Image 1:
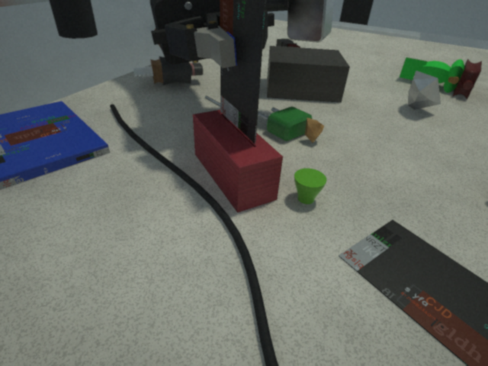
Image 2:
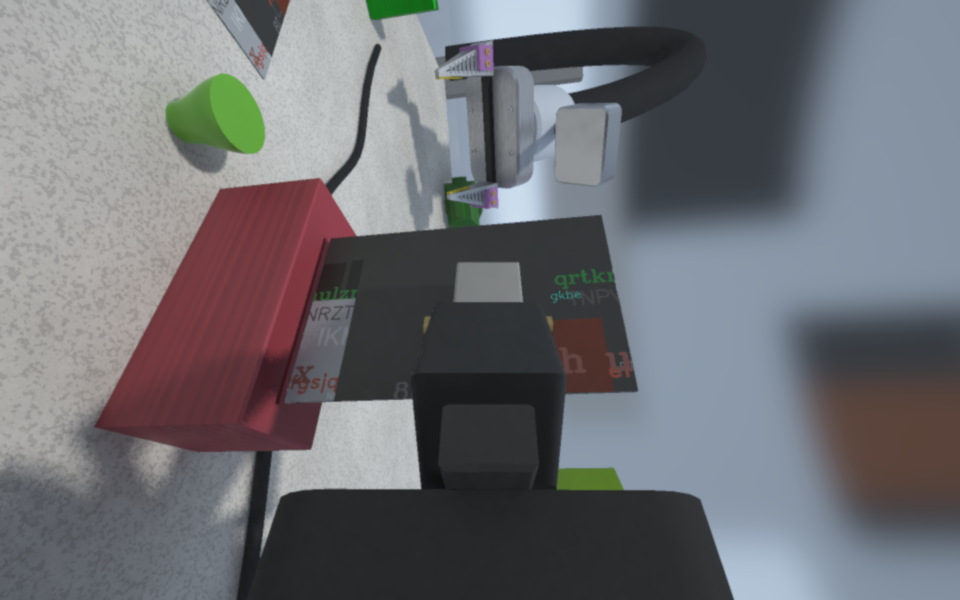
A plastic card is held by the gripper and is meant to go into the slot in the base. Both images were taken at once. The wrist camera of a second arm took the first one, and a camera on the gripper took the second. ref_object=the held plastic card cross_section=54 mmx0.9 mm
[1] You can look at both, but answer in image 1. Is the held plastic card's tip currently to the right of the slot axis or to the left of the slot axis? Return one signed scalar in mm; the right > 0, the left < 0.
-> -0.2
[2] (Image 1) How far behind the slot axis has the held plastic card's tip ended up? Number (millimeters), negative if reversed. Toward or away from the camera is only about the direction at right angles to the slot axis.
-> 0.0
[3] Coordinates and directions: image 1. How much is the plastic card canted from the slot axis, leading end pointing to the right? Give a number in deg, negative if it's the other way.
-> 0
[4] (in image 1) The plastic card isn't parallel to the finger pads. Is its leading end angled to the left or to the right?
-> left
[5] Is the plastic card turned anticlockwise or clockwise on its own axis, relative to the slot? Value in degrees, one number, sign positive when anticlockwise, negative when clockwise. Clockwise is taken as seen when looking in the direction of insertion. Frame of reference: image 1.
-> 0
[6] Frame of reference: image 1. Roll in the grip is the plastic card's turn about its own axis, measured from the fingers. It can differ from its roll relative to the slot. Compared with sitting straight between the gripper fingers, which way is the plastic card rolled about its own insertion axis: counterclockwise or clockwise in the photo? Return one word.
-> counterclockwise
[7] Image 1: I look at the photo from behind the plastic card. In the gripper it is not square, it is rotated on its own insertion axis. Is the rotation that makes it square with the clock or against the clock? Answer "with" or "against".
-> with
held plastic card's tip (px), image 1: (236, 126)
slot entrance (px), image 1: (236, 128)
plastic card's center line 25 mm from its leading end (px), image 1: (237, 92)
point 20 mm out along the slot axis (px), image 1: (237, 101)
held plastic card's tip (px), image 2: (310, 310)
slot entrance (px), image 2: (305, 310)
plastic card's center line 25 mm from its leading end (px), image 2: (393, 305)
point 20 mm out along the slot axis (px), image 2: (371, 306)
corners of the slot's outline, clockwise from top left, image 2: (324, 238), (326, 241), (280, 402), (277, 400)
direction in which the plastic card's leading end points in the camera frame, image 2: [-0.99, 0.06, 0.12]
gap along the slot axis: 1.6 mm
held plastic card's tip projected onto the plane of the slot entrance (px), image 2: (305, 310)
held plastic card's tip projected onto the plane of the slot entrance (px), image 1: (236, 128)
